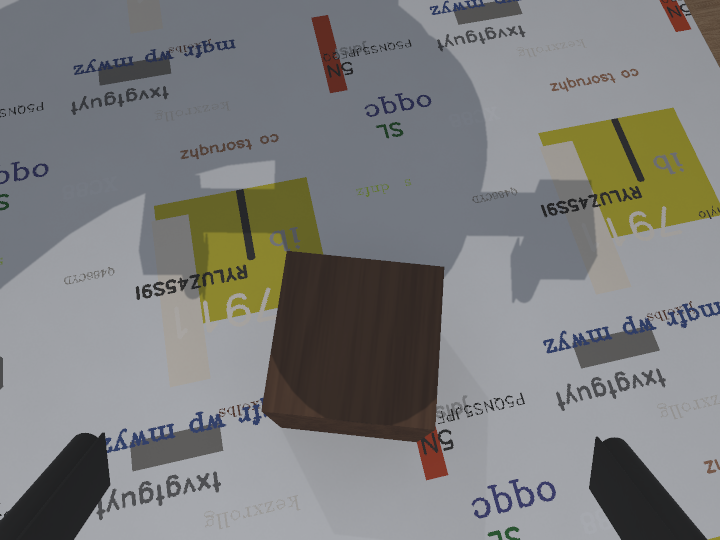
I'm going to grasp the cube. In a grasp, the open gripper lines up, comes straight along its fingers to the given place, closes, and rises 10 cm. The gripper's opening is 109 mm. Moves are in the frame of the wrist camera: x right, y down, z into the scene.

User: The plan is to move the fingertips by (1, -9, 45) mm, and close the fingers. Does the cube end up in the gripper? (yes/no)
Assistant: yes
